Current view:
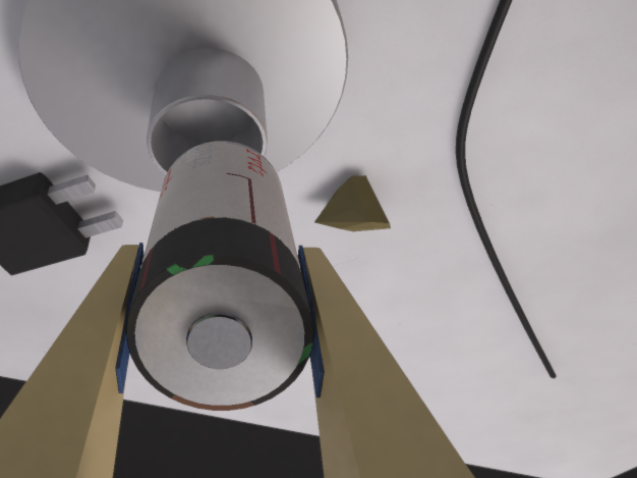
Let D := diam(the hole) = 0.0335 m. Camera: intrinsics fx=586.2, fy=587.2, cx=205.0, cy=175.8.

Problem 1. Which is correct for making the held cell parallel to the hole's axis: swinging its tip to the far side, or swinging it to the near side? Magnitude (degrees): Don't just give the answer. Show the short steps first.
If it were straight, the held cell would be seen about 45° from end-on
It's seen about 24° from end-on
Its tail end leans 45 - 24 = 21° to the near side, so its tip points to the far side
Answer: 21 deg to the near side
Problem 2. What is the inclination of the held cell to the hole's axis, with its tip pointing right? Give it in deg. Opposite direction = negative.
1
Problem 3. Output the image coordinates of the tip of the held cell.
[221, 198]
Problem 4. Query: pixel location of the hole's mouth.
[206, 145]
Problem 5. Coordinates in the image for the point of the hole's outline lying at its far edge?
[206, 185]
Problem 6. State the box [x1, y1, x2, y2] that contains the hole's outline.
[150, 99, 262, 185]
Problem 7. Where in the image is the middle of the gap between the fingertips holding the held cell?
[220, 255]
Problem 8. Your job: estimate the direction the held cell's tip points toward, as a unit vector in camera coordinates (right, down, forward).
[0.03, -0.37, 0.93]
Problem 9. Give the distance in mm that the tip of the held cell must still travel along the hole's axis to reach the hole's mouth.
21.7 mm
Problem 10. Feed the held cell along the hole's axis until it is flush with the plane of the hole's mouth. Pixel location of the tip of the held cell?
[222, 146]
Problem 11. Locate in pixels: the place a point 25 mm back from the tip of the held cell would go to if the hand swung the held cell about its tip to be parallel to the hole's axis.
[221, 272]
